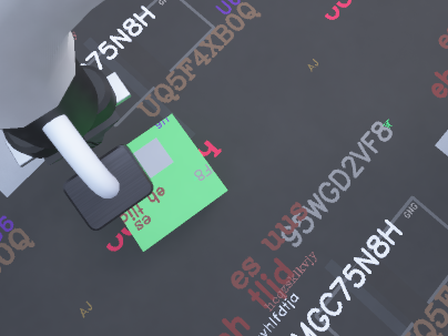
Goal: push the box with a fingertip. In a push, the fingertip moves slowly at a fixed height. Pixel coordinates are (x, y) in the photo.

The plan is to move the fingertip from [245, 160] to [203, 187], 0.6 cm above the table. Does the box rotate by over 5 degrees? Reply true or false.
true
